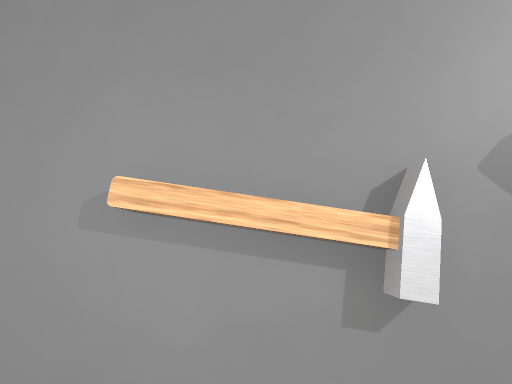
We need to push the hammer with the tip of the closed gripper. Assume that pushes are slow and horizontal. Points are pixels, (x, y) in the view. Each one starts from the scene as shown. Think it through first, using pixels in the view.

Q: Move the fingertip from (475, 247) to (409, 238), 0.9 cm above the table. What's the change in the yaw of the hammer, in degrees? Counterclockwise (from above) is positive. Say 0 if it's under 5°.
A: Center of mass: (391, 237)
Looking along the push, its line passes 0.1 cm right of the center of mass.
That leaves almost no lever to turn it.
Answer: 0

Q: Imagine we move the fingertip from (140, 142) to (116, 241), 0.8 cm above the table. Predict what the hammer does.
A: Center of mass: (391, 237)
Looking along the push, its line passes 19.3 cm right of the center of mass.
Pushing on the right turns it counterclockwise.
Answer: It slides, and turns counterclockwise by about 15° (seen from above).

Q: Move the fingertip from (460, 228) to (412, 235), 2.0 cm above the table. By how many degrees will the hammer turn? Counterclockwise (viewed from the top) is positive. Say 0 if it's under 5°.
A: Center of mass: (391, 237)
The line of the push goes through the center of mass.
That leaves almost no lever to turn it.
Answer: 0
